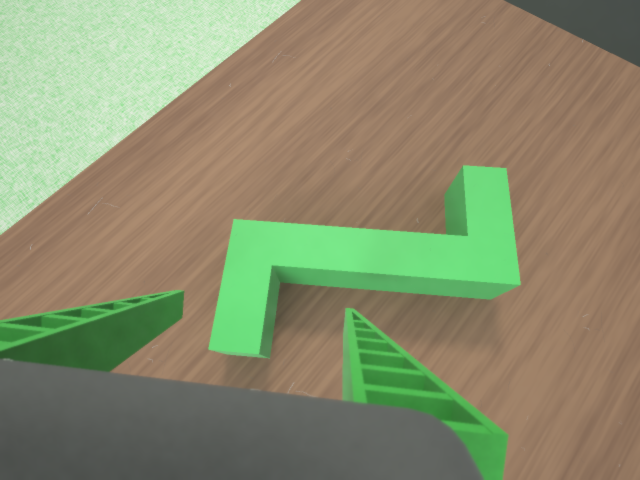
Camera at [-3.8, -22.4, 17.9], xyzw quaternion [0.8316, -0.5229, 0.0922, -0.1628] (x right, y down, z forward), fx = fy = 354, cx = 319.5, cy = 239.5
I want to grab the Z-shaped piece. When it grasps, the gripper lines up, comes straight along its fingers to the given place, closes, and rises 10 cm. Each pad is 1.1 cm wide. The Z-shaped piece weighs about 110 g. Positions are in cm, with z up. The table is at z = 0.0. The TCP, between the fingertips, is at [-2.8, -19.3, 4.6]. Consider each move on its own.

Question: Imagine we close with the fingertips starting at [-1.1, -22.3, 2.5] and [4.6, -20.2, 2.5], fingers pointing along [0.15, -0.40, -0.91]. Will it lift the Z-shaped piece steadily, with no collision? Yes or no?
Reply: Yes

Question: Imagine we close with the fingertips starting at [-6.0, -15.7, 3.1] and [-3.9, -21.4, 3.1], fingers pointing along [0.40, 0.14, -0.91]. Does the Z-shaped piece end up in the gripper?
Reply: No.

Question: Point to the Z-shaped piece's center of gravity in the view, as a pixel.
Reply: [367, 260]
